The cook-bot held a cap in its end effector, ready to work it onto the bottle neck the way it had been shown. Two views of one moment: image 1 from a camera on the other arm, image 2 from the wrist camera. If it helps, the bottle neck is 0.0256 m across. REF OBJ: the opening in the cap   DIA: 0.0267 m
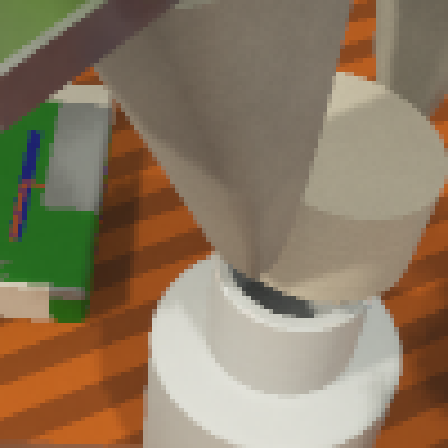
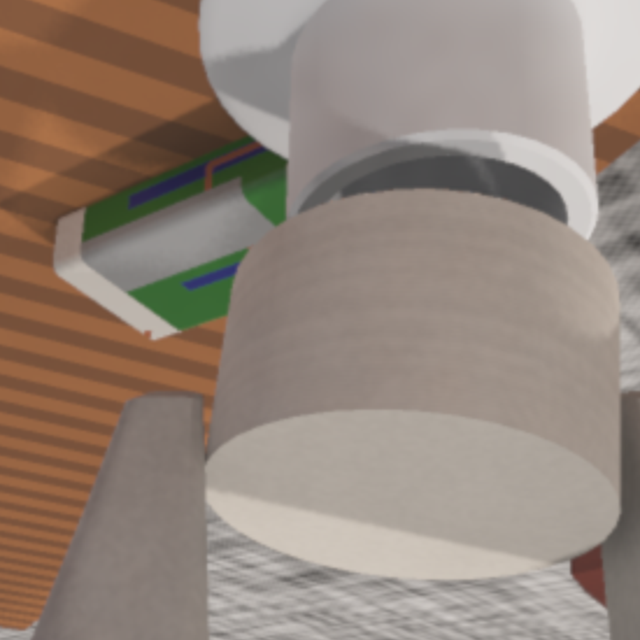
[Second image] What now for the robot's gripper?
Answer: Tilt the cap's tail end 4.6° right and 3.3° away from the camera, pivoting on its leading end. Shift the cap 1.7 mm right and 1.1 mm away from the camera. Then push it straight on.
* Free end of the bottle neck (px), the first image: (295, 262)
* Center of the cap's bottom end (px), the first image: (314, 225)
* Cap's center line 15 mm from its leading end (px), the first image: (339, 153)
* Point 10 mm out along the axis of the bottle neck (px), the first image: (305, 220)
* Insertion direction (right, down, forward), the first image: [-0.03, 0.53, 0.85]
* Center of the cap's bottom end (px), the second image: (417, 309)
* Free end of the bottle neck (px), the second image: (436, 235)
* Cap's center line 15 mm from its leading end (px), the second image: (403, 474)
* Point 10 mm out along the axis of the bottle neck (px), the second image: (439, 339)
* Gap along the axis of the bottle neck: 7.8 mm
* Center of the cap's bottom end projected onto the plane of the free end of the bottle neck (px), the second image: (416, 229)
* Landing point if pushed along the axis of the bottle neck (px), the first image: (306, 258)

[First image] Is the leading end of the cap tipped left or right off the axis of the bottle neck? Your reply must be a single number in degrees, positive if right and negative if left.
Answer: -4.3

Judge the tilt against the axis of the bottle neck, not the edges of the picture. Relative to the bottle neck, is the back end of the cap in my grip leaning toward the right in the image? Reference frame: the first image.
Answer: Yes
